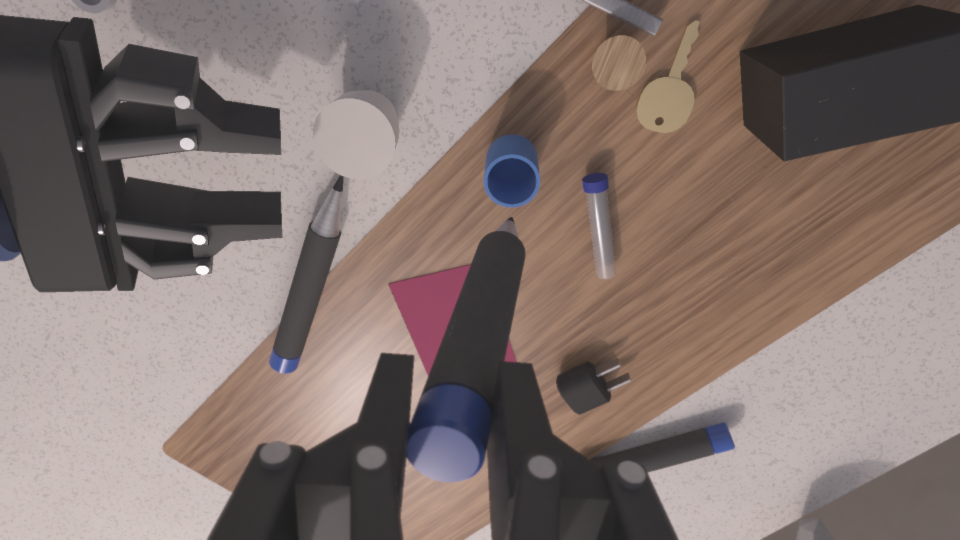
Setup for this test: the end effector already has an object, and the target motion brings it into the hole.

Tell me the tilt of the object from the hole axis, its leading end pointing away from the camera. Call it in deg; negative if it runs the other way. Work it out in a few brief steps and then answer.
If it were straight, the object would be seen about 25° from end-on
It's seen about 22° from end-on
Its back end leans 25 - 22 = 3° closer to the camera, so its leading end points farther from the camera
Final answer: 3
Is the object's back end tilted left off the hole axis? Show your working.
Leading end at (511, 218)
50 mm back along its center line: (494, 277)
If it were straight, that would be at (511, 287)
The difference has a component of 16.8 px left
At about 3.2 px/mm, that's 16.8 / 3.2 = 5.2 mm
Its back end leans asin(5.2 / 50) = 6° that way, so its leading end points right
Final answer: Yes
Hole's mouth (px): (511, 181)
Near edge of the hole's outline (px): (511, 158)
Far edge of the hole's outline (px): (511, 204)
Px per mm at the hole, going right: 2.3
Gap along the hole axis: 39.5 mm
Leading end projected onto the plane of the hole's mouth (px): (511, 180)
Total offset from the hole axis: 0.7 mm
